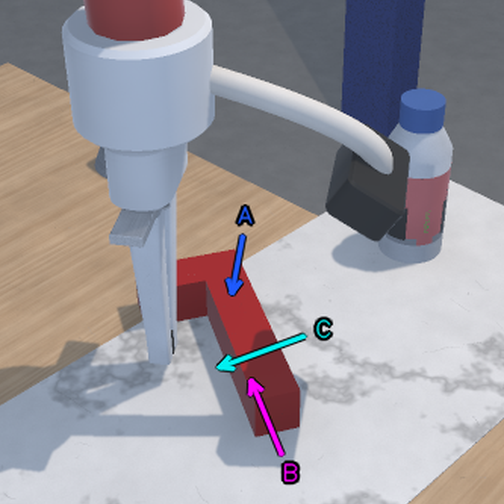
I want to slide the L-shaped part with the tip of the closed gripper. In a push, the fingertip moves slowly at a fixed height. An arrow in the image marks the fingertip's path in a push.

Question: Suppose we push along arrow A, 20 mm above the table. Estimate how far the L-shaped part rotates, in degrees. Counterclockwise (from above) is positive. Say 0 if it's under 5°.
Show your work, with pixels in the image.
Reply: The push goes from [242, 236] to [232, 292].
In the image, it goes mostly down.
The center of mass is at [226, 325]. Projected to the push's height, it's at [226, 317].
The push's line passes through the center of mass.
Pushing down, through the center of mass, slides it with almost no turn.
Answer: 0
